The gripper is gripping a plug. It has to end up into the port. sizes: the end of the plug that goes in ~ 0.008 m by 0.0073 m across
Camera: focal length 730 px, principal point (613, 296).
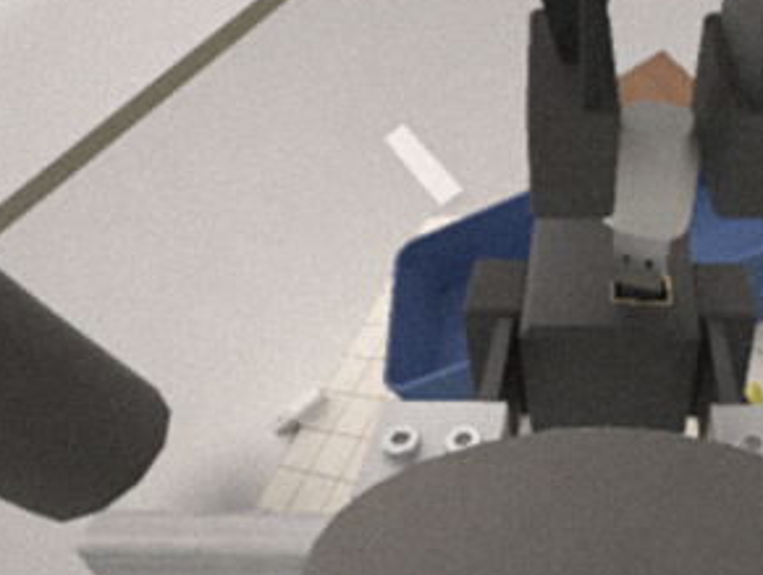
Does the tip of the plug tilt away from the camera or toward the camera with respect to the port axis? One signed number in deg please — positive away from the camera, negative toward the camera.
+2
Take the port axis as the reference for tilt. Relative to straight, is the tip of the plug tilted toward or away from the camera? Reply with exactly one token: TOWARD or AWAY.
AWAY
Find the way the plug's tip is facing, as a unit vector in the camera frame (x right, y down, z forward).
[-0.05, 0.67, 0.74]
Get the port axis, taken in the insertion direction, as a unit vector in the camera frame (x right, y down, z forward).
[-0.01, 0.70, 0.72]
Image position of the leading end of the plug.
(640, 270)
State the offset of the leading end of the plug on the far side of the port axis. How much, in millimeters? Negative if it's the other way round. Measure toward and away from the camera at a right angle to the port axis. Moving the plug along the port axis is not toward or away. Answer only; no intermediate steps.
+1.5
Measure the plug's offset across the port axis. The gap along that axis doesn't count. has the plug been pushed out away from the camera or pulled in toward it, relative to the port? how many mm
pushed out away from the camera, 1.5 mm
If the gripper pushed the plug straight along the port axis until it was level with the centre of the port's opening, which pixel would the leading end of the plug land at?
(639, 276)
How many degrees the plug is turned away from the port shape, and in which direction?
14° clockwise
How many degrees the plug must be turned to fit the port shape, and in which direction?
14° counterclockwise
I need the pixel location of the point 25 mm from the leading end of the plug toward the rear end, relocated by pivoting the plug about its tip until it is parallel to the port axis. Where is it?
(647, 138)
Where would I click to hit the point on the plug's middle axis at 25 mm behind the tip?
(654, 143)
